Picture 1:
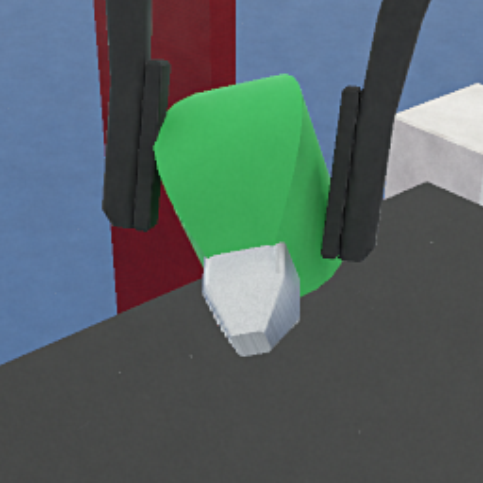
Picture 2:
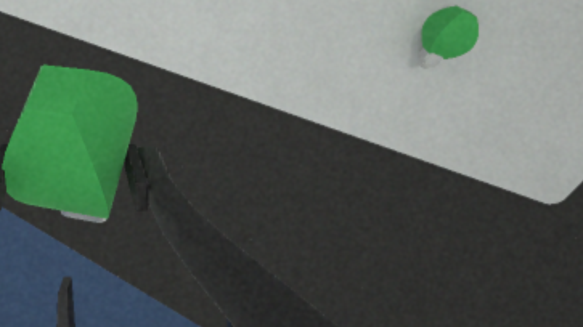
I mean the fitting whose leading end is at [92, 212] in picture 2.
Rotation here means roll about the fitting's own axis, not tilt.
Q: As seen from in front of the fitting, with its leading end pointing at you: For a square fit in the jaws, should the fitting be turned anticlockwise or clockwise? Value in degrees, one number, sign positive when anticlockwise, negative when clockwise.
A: -17
